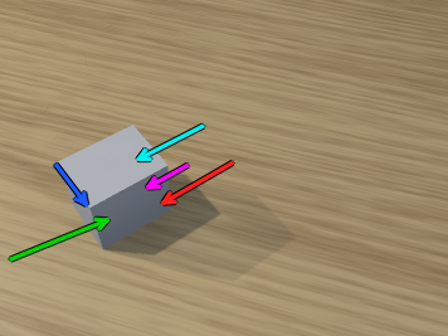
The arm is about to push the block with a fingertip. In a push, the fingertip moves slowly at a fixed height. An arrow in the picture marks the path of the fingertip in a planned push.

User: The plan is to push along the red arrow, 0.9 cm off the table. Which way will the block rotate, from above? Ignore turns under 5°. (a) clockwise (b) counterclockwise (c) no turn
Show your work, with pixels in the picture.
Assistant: The push goes from (232, 163) to (163, 202).
In the picture, it goes mostly left.
The center of mass is at (117, 187). Projected to the push's height, it's at (120, 198).
The push's line passes below the center of mass.
Pushing left, below the center of mass, turns it clockwise.
Answer: a
